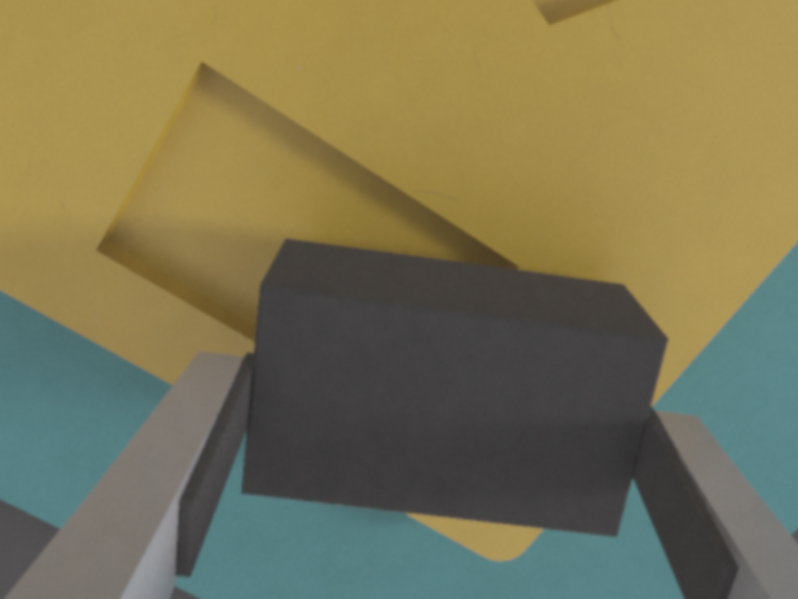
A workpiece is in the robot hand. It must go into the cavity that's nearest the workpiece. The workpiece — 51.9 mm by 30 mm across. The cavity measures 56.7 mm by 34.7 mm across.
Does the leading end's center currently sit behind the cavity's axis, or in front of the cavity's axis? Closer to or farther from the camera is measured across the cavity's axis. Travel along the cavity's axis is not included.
behind
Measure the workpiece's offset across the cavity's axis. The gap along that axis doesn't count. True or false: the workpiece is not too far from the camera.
False
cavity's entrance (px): (308, 258)
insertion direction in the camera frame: [0.00, -0.34, 0.94]
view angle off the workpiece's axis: 24°
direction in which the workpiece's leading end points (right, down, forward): [-0.02, -0.29, 0.96]
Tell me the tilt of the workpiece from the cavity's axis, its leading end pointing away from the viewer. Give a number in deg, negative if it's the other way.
3
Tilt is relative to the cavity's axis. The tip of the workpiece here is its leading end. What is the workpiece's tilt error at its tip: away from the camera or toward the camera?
The tip is off by 3° away from the camera.
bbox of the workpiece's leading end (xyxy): [271, 240, 619, 450]
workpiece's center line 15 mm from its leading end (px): (446, 394)
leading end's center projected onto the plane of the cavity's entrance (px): (440, 337)
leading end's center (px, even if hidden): (441, 350)
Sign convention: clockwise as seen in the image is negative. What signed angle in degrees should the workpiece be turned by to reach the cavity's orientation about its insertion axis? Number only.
-25
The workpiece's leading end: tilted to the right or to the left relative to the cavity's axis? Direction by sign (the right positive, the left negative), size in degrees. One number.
-1
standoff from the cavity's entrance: 4.6 mm
